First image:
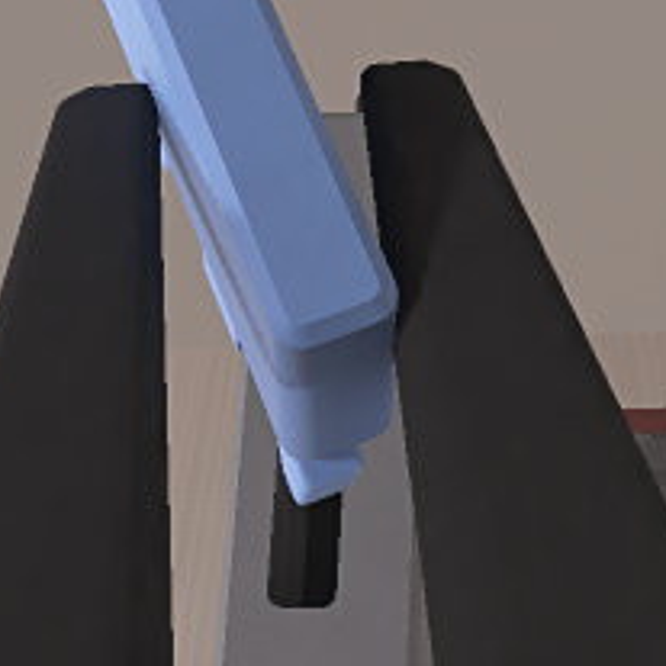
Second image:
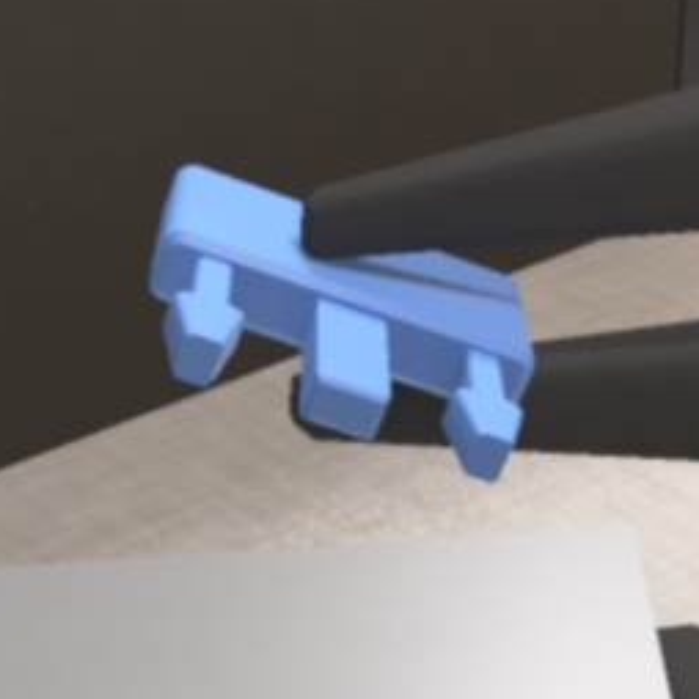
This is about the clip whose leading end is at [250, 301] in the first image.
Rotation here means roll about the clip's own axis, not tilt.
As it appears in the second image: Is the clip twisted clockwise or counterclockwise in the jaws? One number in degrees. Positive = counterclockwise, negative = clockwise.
-17
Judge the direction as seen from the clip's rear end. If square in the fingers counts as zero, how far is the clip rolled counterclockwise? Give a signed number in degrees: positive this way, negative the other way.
17
